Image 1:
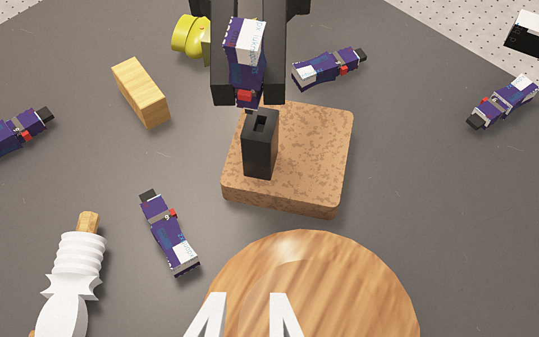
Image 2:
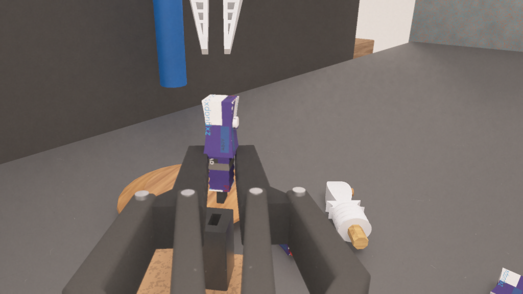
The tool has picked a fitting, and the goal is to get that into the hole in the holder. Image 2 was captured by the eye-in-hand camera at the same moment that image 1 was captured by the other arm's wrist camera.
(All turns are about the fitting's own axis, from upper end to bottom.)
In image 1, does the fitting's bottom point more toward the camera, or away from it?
Away
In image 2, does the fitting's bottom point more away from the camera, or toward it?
Away
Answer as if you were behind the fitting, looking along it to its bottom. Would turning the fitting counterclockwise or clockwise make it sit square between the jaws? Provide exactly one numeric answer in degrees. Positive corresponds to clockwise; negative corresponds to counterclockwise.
-13
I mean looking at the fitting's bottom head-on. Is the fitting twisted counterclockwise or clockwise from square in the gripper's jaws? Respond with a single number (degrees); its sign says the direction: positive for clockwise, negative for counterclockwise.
-13
